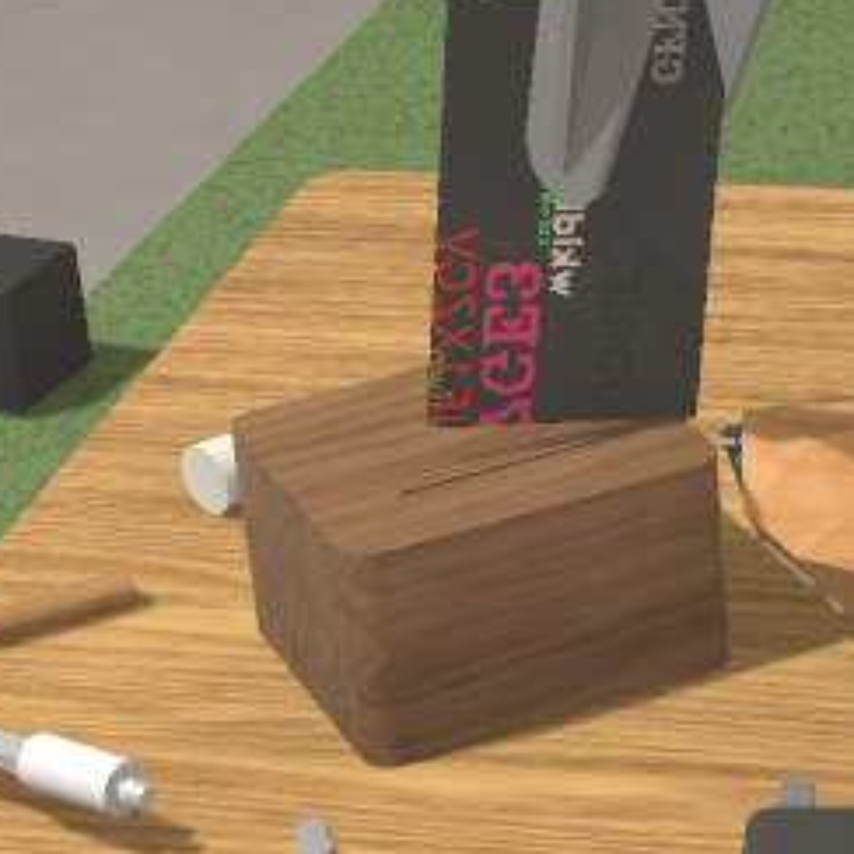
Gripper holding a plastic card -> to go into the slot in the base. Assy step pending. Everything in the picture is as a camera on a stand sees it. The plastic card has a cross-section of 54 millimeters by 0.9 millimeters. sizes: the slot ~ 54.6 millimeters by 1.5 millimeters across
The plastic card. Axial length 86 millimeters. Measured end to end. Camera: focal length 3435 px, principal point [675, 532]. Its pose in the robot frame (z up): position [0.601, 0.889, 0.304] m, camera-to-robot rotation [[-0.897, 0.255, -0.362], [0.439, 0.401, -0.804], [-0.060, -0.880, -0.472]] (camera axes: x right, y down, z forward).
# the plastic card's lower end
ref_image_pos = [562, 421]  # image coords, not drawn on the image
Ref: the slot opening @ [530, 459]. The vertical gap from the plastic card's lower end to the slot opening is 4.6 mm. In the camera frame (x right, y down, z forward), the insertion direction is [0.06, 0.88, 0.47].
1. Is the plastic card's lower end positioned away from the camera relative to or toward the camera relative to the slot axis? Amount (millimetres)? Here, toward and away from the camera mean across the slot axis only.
away, 6 mm
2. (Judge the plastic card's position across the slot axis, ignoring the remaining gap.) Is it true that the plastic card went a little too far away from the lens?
Yes
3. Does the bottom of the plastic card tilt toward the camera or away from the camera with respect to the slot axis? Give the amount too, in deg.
toward, 3°
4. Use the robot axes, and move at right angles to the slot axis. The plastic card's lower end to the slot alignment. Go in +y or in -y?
+y
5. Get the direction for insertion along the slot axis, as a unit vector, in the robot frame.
[0.00, 0.00, -1.00]
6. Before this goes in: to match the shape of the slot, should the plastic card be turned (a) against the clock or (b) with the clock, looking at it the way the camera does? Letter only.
a
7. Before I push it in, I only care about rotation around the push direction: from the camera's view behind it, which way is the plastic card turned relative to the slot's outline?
Clockwise
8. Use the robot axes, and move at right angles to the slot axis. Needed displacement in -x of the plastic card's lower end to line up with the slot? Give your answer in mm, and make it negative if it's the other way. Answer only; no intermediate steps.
-9
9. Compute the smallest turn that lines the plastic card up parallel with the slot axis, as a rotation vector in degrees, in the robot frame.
[0, 8, 0]
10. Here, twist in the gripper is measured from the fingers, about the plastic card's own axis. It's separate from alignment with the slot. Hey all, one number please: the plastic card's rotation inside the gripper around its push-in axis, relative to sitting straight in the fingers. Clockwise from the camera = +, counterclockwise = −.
31°
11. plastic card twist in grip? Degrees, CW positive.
+31°
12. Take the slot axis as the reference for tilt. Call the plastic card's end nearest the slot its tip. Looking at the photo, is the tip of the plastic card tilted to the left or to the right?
To the left.
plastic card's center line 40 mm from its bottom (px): [575, 228]
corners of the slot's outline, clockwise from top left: [402, 491], [651, 424], [654, 427], [405, 495]
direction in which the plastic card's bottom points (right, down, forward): [-0.07, 0.91, 0.42]
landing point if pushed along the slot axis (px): [564, 442]
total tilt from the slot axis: 8°
